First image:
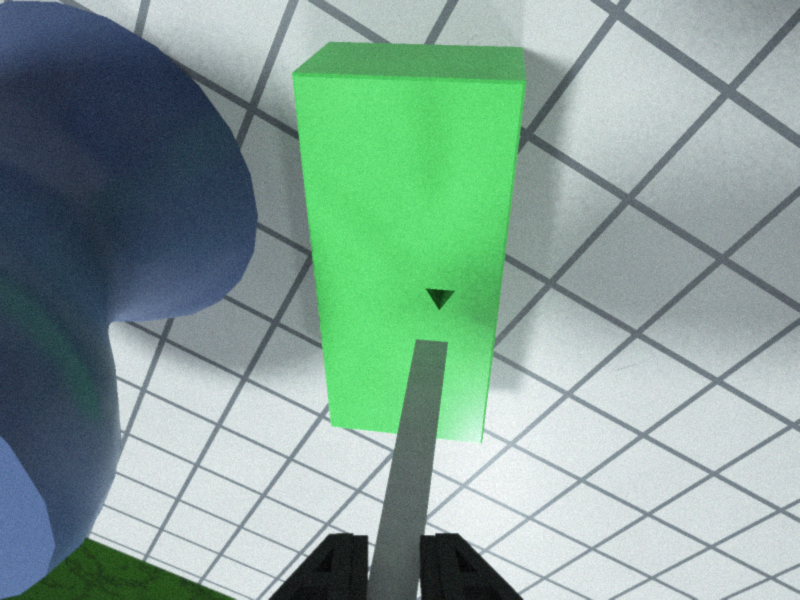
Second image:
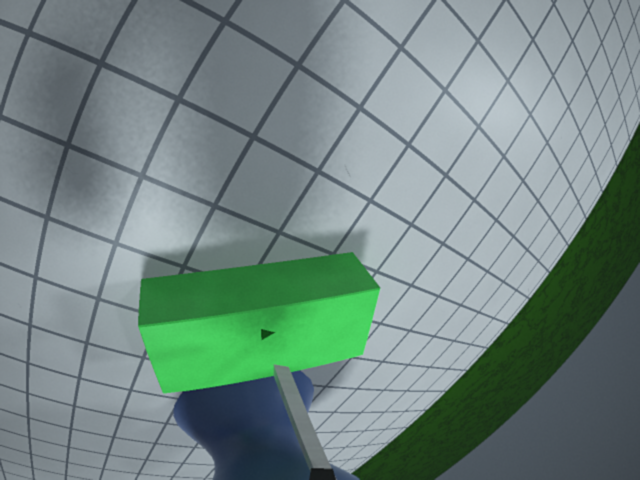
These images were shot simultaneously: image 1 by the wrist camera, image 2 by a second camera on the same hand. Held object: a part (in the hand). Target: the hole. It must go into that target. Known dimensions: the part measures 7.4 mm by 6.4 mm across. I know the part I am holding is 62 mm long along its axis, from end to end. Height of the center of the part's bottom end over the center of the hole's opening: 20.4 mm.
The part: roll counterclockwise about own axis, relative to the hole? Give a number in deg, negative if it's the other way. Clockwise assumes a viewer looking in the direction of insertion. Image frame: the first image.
0.0

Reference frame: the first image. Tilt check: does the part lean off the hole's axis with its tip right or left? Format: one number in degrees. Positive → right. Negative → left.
-0.1
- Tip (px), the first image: (431, 347)
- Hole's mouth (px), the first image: (439, 296)
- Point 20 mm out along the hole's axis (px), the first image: (431, 346)
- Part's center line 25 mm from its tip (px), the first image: (418, 430)
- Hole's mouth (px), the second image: (266, 334)
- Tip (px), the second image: (278, 368)
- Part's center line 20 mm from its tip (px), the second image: (293, 408)
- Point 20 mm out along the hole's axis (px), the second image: (278, 368)
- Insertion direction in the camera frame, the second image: [-0.35, -0.51, 0.78]
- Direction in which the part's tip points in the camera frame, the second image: [-0.35, -0.51, 0.79]
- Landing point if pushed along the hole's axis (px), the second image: (266, 333)
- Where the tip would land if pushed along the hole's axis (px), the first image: (439, 296)
